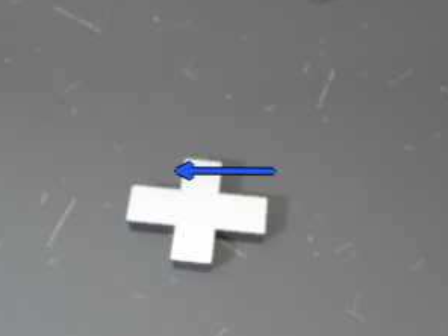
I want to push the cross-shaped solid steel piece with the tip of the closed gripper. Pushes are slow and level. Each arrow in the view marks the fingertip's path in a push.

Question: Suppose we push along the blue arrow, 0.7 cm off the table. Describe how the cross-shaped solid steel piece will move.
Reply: It slides, and turns counterclockwise by about 40° (seen from above).

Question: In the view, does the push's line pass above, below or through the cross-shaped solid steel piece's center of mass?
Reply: Above it

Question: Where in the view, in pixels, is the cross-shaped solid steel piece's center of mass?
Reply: [197, 215]

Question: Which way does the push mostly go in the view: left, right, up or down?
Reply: left

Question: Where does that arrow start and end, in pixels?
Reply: From [273, 171] to [178, 170]
